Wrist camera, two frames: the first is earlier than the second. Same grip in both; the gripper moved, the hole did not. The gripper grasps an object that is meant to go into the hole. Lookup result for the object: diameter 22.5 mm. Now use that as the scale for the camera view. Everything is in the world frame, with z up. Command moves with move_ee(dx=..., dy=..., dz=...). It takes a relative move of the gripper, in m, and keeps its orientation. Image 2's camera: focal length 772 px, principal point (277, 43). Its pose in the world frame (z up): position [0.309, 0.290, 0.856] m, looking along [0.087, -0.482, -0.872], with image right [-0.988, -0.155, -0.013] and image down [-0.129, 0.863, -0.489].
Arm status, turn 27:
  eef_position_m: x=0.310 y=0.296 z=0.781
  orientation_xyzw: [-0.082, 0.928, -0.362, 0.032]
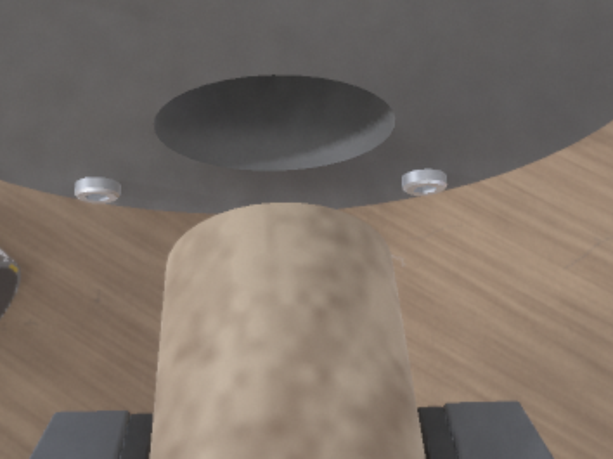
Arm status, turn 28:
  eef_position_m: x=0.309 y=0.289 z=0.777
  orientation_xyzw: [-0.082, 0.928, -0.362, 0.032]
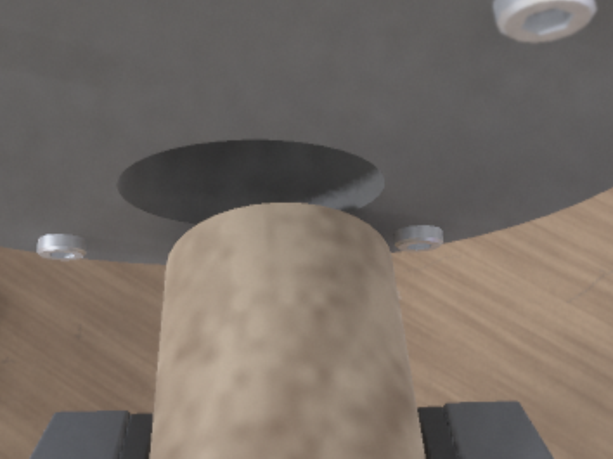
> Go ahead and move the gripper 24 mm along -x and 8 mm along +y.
move_ee(dx=-0.024, dy=0.008, dz=0.000)
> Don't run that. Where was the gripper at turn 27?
x=0.310 y=0.296 z=0.781
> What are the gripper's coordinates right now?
x=0.309 y=0.289 z=0.777
